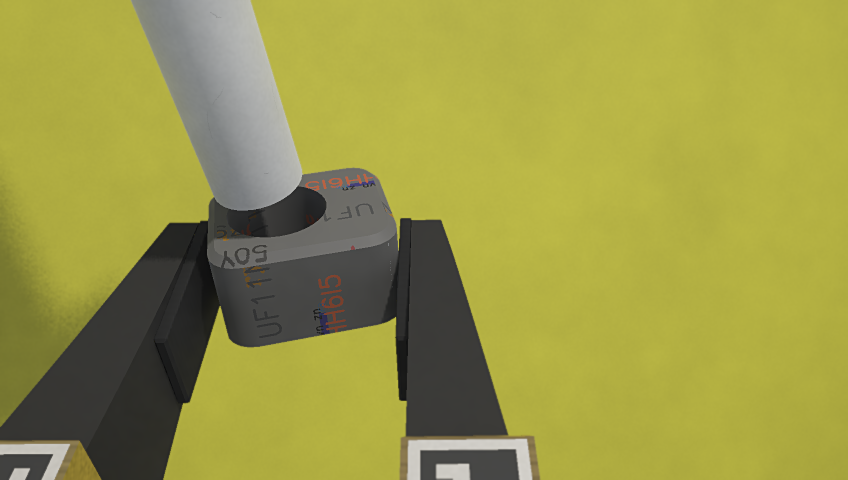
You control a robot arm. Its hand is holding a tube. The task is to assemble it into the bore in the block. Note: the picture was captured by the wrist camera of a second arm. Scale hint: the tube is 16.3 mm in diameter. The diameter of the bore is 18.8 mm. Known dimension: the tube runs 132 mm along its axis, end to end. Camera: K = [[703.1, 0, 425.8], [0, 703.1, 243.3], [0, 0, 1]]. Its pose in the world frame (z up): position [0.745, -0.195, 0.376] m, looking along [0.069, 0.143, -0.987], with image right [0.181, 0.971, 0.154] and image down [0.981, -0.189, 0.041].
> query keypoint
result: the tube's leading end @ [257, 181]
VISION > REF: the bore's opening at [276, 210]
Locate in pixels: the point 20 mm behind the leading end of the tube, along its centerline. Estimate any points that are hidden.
[222, 83]
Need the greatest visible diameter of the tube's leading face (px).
92 px
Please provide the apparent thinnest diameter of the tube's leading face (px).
51 px
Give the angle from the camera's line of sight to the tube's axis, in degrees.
56°
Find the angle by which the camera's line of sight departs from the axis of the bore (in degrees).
60°
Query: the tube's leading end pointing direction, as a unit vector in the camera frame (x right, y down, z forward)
[0.12, 0.73, 0.67]
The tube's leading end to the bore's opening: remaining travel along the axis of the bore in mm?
8 mm
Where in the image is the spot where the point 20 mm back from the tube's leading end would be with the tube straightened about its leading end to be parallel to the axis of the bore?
[237, 74]
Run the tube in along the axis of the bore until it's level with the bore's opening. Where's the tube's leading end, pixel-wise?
[265, 217]
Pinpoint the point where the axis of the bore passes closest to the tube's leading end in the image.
[270, 174]
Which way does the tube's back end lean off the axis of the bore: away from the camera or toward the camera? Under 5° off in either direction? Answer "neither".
toward
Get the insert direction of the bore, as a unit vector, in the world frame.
[0.86, -0.04, -0.51]
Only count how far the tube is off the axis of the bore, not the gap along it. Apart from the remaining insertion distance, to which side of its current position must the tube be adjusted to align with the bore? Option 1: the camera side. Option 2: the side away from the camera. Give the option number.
2
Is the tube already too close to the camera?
Yes
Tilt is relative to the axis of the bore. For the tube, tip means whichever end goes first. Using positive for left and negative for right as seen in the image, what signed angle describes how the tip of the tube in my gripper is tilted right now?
-7°
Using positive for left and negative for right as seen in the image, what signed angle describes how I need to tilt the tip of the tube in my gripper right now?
7°
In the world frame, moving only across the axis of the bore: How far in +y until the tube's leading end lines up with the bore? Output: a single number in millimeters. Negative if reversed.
2
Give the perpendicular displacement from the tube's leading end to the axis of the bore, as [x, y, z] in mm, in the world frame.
[-1.0, 2.3, -1.8]
